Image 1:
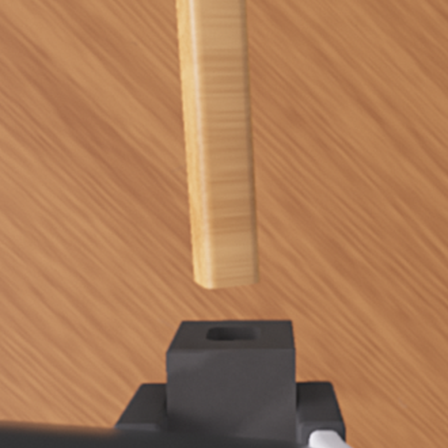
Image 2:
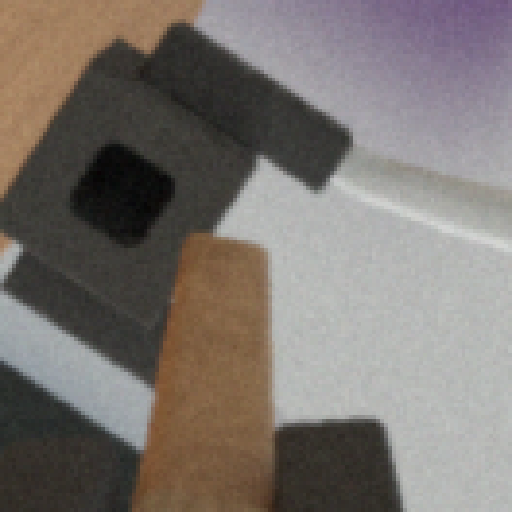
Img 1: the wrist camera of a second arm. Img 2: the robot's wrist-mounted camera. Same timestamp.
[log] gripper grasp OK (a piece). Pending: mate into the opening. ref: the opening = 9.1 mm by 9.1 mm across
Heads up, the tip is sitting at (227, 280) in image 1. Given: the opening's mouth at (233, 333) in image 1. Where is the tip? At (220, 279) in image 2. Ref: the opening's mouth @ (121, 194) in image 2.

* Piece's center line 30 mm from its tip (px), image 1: (215, 75)
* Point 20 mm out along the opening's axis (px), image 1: (231, 215)
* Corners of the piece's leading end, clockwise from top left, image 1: (192, 279), (245, 273), (263, 282), (207, 289)
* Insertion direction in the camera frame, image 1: [0.00, 0.99, 0.17]
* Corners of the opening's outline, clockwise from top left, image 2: (108, 134), (182, 182), (134, 255), (60, 207)
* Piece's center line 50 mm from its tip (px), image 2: (209, 413)
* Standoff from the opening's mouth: 11 mm
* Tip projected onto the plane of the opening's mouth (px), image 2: (222, 262)
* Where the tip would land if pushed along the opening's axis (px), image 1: (228, 354)
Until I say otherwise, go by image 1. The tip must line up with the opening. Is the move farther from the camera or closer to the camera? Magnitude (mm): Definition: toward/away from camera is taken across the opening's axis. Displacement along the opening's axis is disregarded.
Farther, 12 mm
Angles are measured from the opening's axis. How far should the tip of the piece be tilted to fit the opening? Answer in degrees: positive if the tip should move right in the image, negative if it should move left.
-2.2°
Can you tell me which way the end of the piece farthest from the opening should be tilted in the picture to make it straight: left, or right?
Right
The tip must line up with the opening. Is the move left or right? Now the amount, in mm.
Right, 1 mm
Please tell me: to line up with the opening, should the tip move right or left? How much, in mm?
Right, 1 mm
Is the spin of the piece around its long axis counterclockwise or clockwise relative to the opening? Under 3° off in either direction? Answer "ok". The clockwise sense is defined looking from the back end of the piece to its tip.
Counterclockwise
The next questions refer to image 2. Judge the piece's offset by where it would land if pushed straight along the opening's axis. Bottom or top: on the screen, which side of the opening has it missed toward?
bottom
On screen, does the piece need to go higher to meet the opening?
Yes
